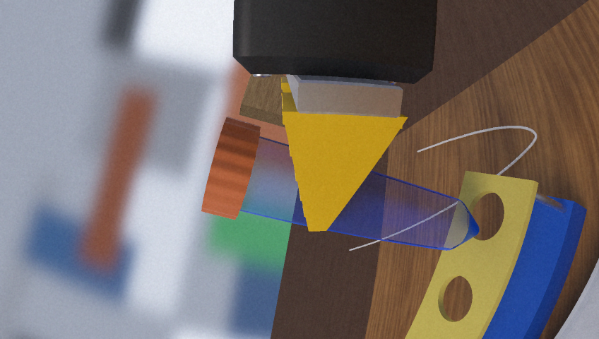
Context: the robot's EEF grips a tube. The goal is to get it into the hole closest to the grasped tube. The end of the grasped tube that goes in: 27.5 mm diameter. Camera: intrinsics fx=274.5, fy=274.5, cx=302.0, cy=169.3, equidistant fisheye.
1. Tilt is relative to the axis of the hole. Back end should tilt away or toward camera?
away
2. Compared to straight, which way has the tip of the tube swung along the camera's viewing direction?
Away from the camera
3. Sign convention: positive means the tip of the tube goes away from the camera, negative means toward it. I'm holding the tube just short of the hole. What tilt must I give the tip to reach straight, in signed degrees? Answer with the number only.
-4.0
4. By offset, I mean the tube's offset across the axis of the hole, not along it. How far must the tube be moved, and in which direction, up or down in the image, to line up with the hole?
9.2 mm up
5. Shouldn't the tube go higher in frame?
Yes
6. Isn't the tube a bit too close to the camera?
No
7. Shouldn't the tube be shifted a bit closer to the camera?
Yes
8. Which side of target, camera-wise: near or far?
Far.
